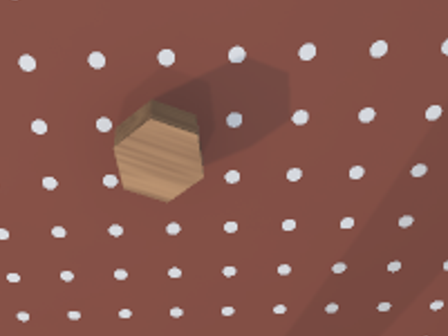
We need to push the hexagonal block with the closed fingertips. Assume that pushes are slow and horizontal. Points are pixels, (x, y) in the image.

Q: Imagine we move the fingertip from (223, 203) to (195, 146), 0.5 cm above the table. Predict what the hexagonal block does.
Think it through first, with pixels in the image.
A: In the image, it goes mostly up.
The center of mass is at (159, 152). Projected to the push's height, it's at (159, 147).
The push's line passes right of the center of mass.
Pushing up, right of the center of mass, turns it counterclockwise.
Answer: It slides, and turns counterclockwise by about 40° (seen from above).
